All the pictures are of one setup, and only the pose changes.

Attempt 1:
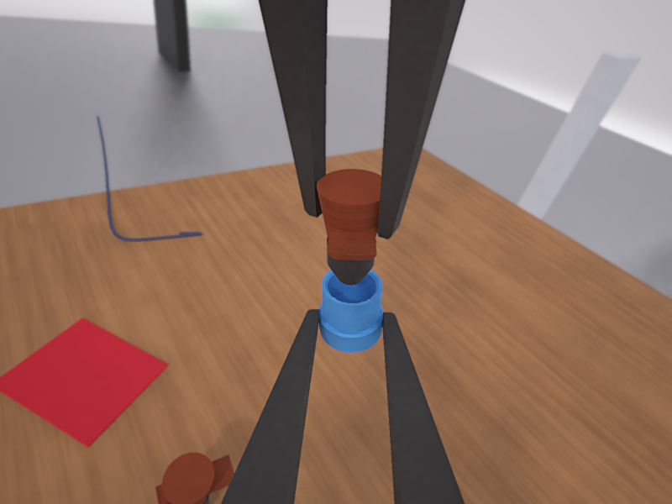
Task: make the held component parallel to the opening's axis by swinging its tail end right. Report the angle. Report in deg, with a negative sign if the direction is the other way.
0
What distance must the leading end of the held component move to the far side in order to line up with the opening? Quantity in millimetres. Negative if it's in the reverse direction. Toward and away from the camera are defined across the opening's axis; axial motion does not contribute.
1.5
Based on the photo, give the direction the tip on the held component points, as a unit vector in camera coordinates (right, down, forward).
[-0.01, 0.78, 0.63]

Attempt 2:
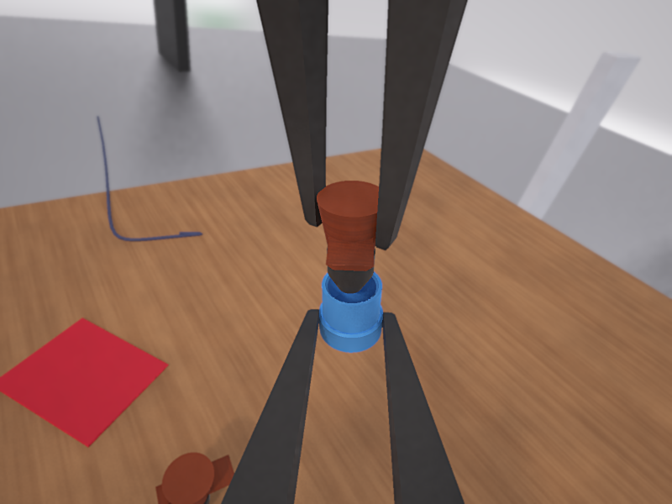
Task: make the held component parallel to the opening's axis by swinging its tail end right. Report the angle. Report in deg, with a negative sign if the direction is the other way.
0
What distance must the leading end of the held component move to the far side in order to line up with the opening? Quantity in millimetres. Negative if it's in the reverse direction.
1.6
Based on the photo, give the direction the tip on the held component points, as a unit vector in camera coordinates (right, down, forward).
[0.00, 0.78, 0.62]

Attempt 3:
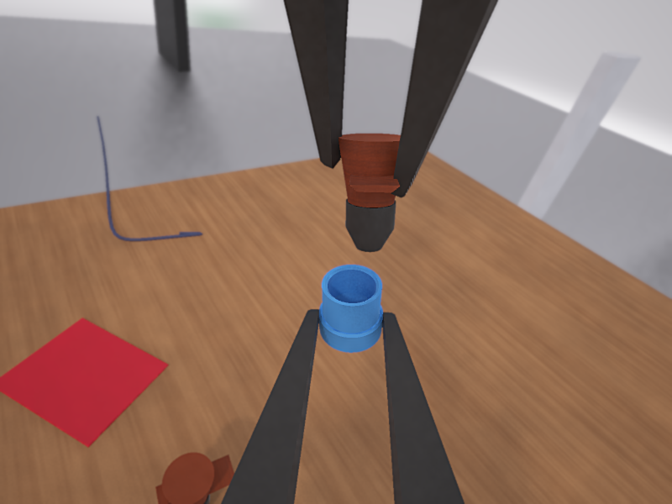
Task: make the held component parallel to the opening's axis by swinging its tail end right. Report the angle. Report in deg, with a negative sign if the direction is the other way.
1
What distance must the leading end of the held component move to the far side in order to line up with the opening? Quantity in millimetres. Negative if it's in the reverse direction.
-1.4
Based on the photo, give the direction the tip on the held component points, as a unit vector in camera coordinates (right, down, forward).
[-0.01, 0.92, 0.40]

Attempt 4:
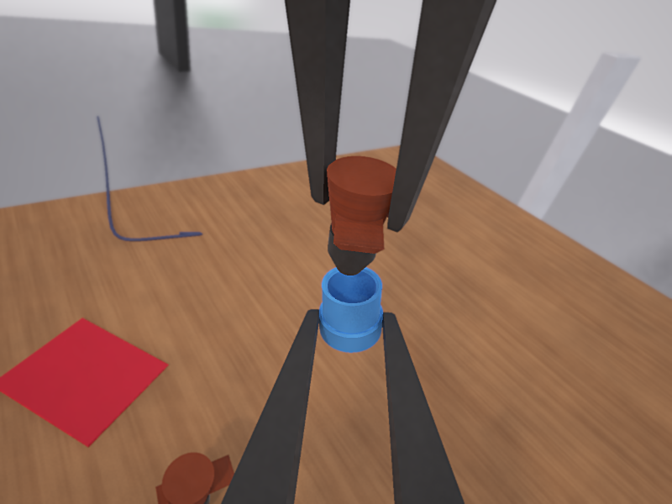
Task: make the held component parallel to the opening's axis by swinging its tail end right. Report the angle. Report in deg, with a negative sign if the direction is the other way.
-6
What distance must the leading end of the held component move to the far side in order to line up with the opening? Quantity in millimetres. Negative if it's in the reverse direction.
1.9
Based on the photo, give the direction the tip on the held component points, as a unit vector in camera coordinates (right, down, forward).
[-0.10, 0.75, 0.66]
